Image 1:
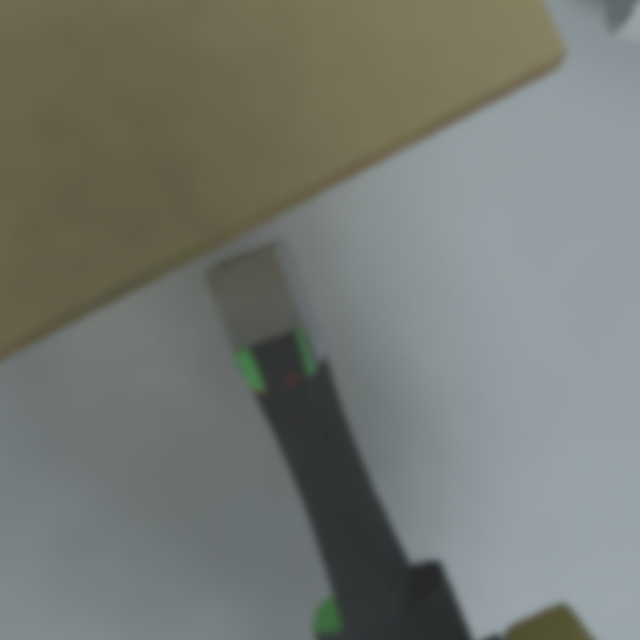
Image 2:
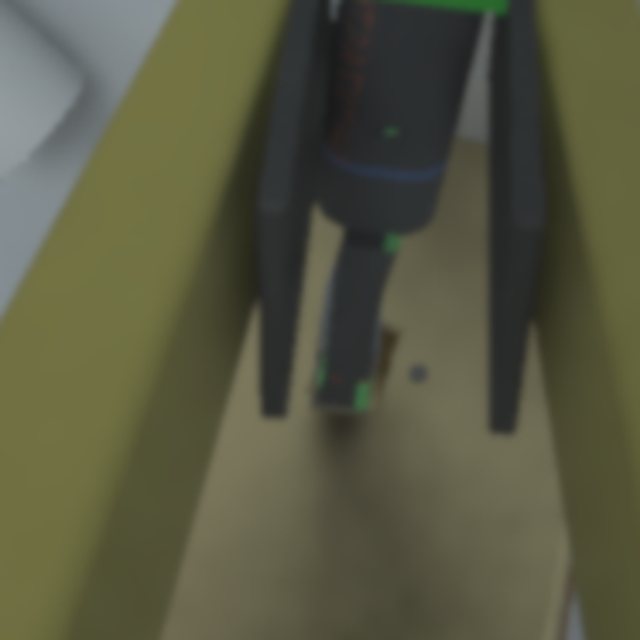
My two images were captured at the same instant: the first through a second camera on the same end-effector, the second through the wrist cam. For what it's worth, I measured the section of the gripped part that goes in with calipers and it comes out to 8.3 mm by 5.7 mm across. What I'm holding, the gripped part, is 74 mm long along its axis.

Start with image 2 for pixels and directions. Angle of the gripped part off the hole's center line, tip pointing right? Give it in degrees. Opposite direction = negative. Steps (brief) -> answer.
Tip at (341, 376)
30 mm back along its center line: (379, 169)
If it were straight, that would be at (339, 161)
The difference has a component of 39.3 px right
At about 11.16 px/mm, that's 39.3 / 11.16 = 3.5 mm
Its rear end leans asin(3.5 / 30) = 7° that way, so its tip points left
Answer: -7

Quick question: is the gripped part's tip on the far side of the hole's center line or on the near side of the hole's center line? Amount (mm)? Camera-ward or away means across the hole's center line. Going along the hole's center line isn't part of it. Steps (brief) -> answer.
Image 2: tip at (341, 376), hole at (355, 359)
Image 1: tip at (245, 254), hole at (225, 233)
Let g be the gap along the axis, d the offset away from image 2's camera, and s the offset to the right in image 2
s ≈ -1.5 mm
In image 2 it looks -1.5 mm out along the axis: 0.6 g + 0.8 d + 0.01 s = -1.5
In image 1 it looks 2.1 mm out along the axis: 1.0 g - 0.02 d = 2.1
Solving: g = 2.0 mm, d = -3.4 mm
Answer: 3.4 mm to the near side

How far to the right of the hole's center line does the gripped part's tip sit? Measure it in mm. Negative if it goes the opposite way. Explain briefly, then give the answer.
Tip at (341, 376), hole at (355, 359)
Gap along the axis ≈ 2.1 mm
Pushed straight in, it lands at (341, 389)
Its miss has a component of 14.4 px left
Scale that way ≈ 9.82 px/mm
Offset = 14.4 / 9.82 = 1.5 mm
Answer: -1.5

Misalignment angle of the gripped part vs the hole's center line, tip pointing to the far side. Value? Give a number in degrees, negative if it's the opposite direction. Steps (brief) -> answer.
Tip at (341, 376)
30 mm back along its center line: (379, 169)
If it were straight, that would be at (339, 161)
The difference has a component of 6.9 px to the near side
At about 8.44 px/mm, that's 6.9 / 8.44 = 0.8 mm
Its rear end leans asin(0.8 / 30) = 2° that way, so its tip points to the far side
Answer: 2

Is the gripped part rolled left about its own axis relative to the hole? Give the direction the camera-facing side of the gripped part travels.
no

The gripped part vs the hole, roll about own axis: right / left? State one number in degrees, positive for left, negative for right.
-12
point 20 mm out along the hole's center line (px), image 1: (344, 455)
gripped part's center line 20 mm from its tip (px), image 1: (339, 494)
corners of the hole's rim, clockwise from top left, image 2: (337, 315), (398, 330), (374, 406), (310, 390)
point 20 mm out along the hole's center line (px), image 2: (355, 224)
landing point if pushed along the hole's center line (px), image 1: (232, 230)
